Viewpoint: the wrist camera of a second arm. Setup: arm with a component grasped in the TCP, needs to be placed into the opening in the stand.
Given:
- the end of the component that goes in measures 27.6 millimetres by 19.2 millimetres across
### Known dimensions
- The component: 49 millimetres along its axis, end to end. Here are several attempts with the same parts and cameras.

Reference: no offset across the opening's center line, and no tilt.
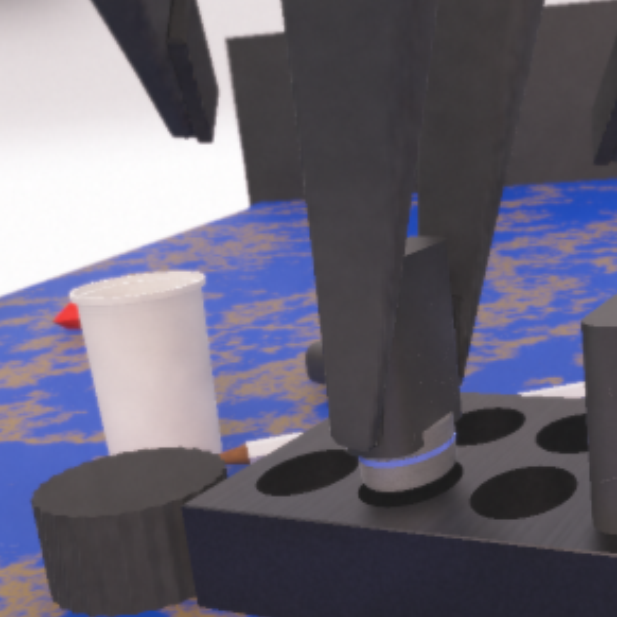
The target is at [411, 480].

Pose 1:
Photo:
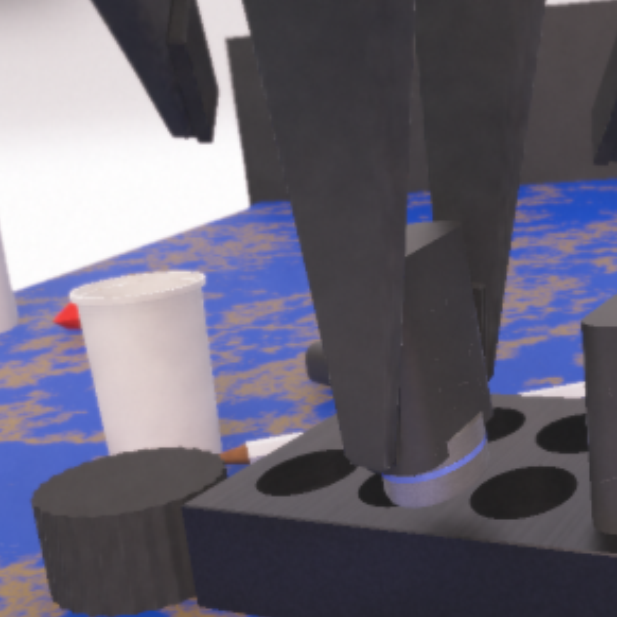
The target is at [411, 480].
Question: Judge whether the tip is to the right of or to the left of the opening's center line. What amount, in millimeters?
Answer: 6.0 mm right
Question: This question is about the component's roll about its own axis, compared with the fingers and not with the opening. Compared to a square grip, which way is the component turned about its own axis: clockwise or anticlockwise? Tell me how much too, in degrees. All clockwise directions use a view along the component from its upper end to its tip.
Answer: 0°
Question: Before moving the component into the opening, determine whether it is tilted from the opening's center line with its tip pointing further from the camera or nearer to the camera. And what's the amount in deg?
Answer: 4° further
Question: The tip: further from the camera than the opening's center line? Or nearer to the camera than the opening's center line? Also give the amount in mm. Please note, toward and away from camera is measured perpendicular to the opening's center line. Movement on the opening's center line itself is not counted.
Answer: 18.8 mm nearer
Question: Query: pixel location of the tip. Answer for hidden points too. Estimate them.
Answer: [439, 477]
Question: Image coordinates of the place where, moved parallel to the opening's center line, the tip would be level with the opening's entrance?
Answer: [442, 510]
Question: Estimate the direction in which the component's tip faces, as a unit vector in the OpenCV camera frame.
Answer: [0.17, 0.93, 0.34]

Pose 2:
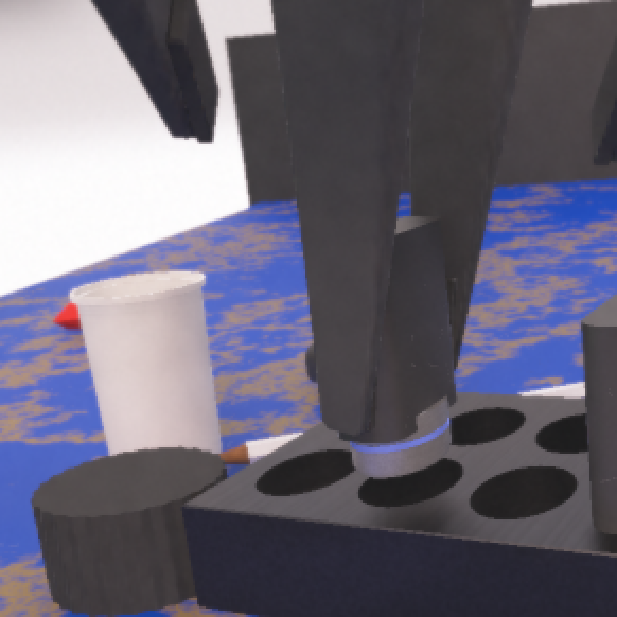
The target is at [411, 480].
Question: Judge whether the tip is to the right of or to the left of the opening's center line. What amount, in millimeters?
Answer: 1.1 mm left
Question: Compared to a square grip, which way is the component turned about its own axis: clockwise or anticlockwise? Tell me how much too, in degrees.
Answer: 0°
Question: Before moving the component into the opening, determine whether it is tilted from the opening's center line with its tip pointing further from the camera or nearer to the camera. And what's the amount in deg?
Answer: 0°
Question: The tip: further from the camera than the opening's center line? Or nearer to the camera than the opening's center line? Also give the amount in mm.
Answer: 5.2 mm nearer
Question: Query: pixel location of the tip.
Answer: [403, 455]
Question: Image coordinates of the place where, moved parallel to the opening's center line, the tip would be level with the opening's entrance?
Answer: [407, 490]
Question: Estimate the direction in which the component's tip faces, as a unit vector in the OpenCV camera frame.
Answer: [0.09, 0.96, 0.27]

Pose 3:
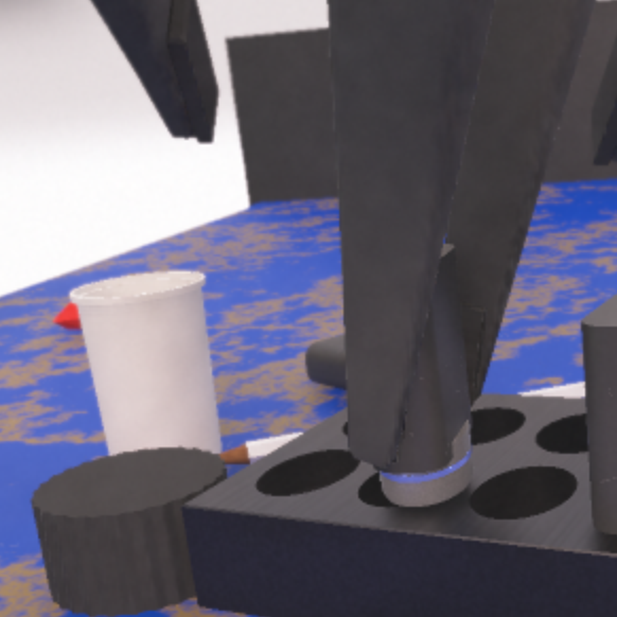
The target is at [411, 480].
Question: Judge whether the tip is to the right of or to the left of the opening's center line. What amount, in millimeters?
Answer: 3.7 mm right
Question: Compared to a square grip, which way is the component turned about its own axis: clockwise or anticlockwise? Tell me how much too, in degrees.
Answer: 12° anticlockwise
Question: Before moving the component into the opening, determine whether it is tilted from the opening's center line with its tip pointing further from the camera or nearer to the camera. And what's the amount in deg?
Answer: 1° further
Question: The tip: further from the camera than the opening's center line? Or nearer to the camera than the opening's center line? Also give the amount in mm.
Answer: 5.8 mm nearer
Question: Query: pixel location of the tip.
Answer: [428, 482]
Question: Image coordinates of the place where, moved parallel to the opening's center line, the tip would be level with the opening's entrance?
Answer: [429, 488]
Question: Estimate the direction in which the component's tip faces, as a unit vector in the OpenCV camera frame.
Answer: [0.09, 0.96, 0.28]

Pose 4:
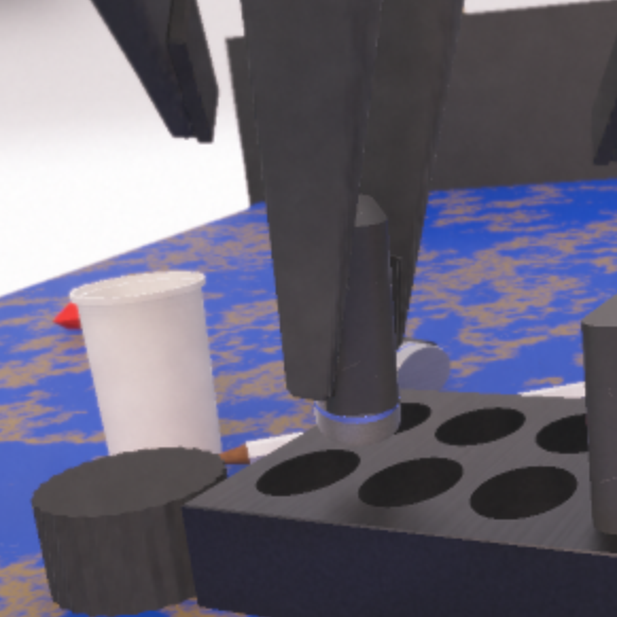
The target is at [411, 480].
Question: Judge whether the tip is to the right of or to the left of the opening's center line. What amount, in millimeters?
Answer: 10.3 mm left
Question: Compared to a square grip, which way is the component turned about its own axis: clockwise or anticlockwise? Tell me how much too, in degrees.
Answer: 29° anticlockwise
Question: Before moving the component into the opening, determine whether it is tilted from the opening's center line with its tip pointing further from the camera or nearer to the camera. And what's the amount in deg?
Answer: 6° further
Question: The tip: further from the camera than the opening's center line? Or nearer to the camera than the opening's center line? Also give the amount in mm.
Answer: 11.1 mm further
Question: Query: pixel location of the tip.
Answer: [358, 422]
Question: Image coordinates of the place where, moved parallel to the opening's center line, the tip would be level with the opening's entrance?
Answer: [364, 469]
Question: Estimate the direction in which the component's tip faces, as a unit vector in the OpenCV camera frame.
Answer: [0.04, 0.93, 0.36]

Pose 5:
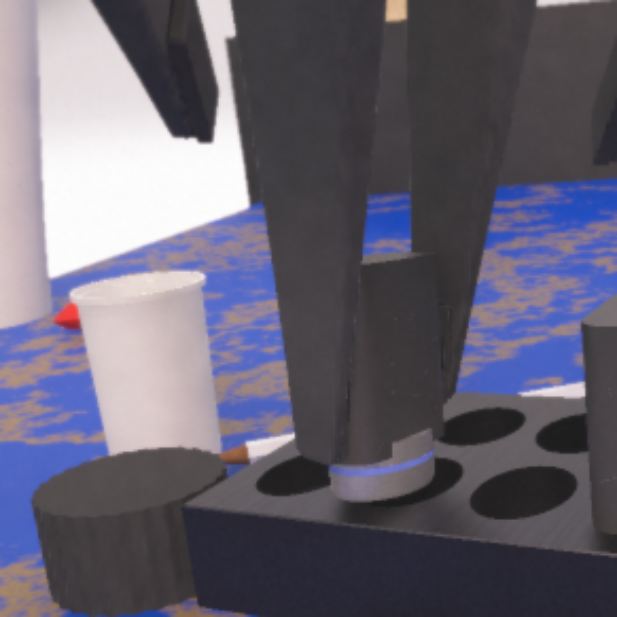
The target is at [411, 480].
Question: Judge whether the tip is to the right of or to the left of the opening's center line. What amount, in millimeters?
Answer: 6.0 mm left
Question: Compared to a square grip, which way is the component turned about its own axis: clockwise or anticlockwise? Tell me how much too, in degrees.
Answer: 0°
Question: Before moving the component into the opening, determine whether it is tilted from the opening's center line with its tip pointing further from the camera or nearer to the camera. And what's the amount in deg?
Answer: 5° nearer
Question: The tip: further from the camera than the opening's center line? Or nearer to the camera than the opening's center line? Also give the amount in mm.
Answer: 3.9 mm nearer
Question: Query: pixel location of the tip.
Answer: [384, 484]
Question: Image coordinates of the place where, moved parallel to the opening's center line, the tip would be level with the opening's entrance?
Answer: [385, 490]
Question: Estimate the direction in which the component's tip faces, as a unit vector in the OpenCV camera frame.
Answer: [0.04, 0.98, 0.18]

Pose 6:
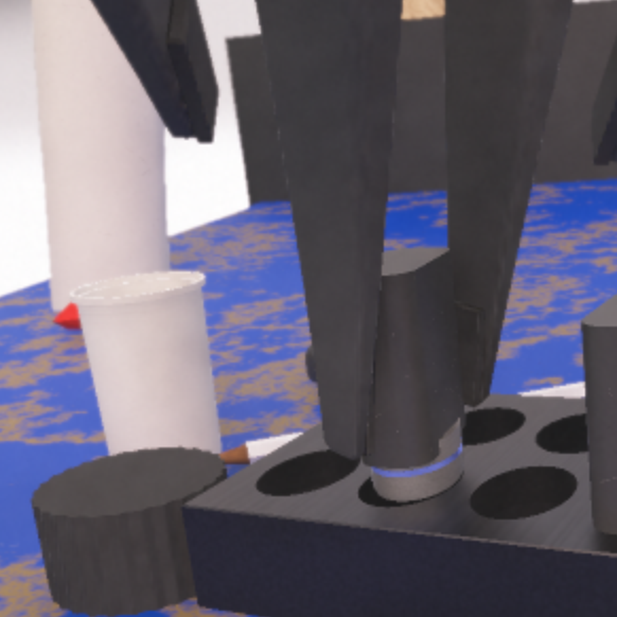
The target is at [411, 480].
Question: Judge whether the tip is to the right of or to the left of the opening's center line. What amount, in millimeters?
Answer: 1.9 mm right
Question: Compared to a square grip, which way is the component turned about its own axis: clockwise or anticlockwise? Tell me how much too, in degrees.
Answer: 22° anticlockwise
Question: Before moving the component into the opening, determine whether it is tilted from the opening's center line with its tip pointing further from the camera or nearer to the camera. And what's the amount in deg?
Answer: 0°
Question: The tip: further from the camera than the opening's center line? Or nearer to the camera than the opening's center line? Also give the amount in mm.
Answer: 0.8 mm further
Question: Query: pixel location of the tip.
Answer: [419, 478]
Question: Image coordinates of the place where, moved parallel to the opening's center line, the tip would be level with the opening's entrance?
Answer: [419, 478]
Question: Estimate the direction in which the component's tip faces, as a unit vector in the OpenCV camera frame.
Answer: [0.09, 0.96, 0.27]

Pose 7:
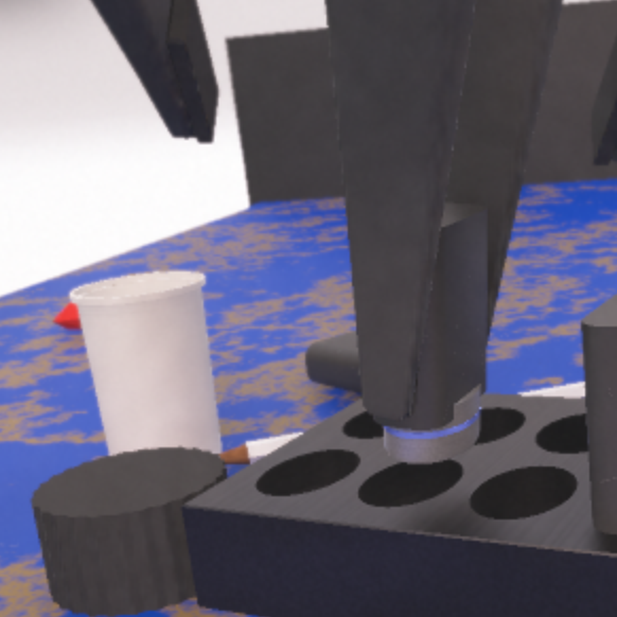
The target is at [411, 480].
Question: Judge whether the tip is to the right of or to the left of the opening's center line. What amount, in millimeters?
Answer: 5.5 mm right
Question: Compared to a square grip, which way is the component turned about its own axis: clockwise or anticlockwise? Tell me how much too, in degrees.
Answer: 0°
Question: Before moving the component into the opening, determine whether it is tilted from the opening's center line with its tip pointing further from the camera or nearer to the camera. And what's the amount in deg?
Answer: 3° further
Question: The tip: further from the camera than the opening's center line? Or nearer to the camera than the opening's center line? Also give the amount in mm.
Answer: 3.7 mm nearer
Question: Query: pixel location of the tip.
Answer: [432, 441]
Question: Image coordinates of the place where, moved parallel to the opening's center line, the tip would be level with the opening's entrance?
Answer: [436, 484]
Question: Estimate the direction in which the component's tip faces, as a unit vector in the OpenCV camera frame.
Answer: [0.00, 0.95, 0.31]
